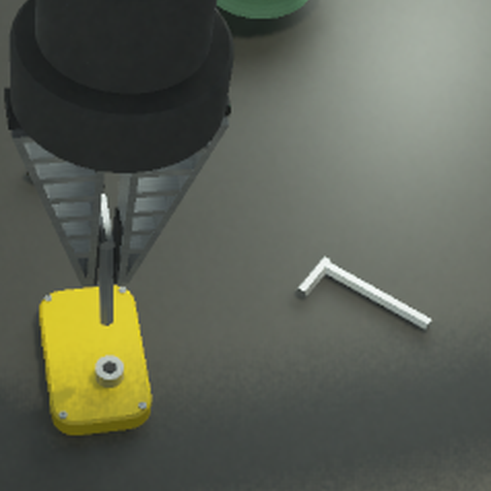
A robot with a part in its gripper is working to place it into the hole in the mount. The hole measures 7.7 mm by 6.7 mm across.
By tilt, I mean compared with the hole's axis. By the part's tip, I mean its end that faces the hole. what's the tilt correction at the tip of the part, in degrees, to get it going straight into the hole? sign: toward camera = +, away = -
+3°
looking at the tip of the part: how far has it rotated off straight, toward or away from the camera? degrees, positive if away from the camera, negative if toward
+3°
